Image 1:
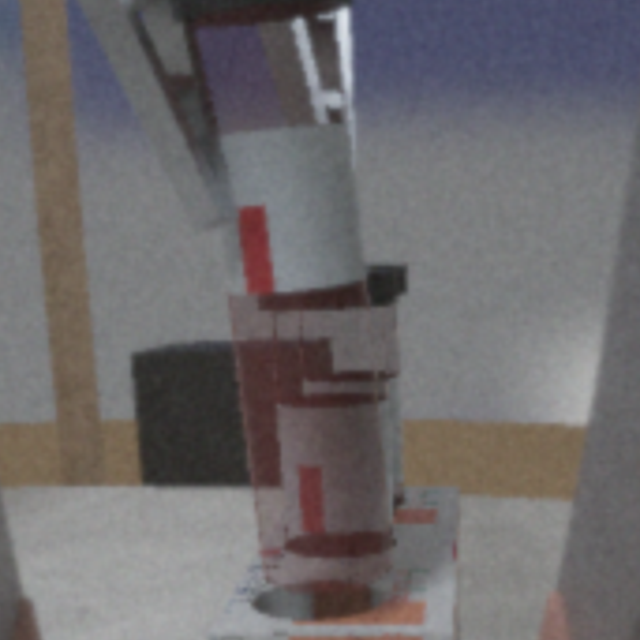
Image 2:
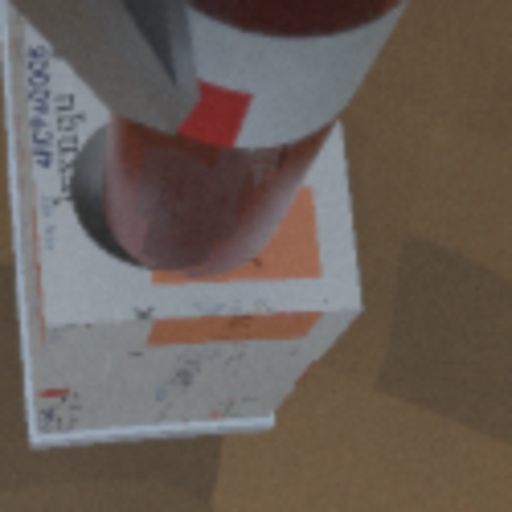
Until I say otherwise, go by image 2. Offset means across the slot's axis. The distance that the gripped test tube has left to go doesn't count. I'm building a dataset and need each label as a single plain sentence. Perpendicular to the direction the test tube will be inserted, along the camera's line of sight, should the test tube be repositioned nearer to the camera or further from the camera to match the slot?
It should be repositioned further from the camera.
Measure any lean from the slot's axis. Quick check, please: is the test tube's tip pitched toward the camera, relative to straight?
No
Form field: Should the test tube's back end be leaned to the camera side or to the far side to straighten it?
The back end should be leaned 5° to the far side.
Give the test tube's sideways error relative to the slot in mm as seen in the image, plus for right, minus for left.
+4.6 mm
